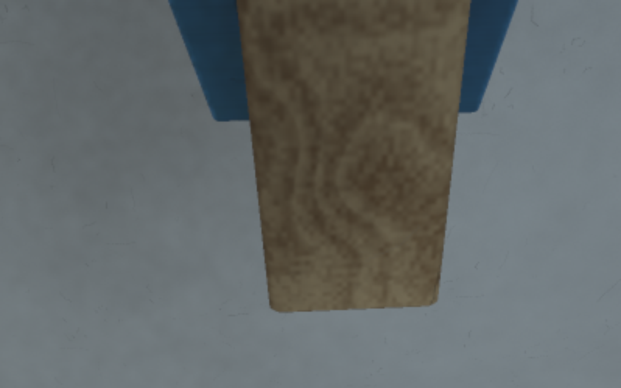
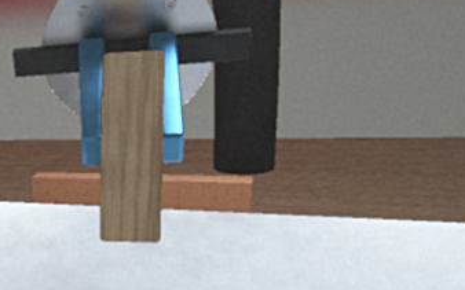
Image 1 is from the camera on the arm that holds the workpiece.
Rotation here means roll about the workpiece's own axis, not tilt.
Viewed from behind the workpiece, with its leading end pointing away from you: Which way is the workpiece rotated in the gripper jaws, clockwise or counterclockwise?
counterclockwise
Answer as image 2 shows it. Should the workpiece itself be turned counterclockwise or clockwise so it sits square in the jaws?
counterclockwise
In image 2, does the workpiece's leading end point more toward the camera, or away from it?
toward
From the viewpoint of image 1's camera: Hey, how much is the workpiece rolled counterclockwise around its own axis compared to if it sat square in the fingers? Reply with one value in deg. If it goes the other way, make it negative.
2
